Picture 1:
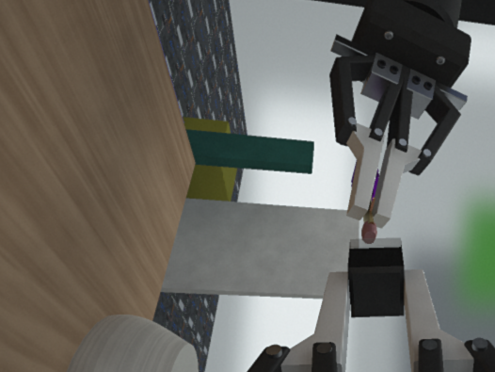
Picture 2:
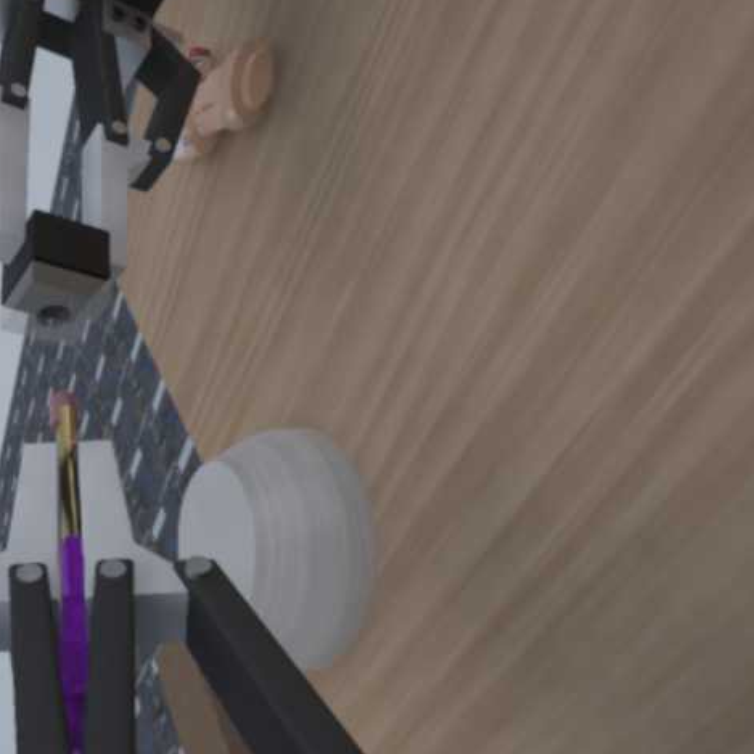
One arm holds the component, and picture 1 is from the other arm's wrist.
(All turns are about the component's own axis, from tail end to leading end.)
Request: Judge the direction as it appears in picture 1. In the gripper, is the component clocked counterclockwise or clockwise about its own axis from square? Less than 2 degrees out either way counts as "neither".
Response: Counterclockwise
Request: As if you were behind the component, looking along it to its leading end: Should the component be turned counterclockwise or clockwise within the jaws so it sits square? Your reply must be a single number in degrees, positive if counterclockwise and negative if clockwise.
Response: 9
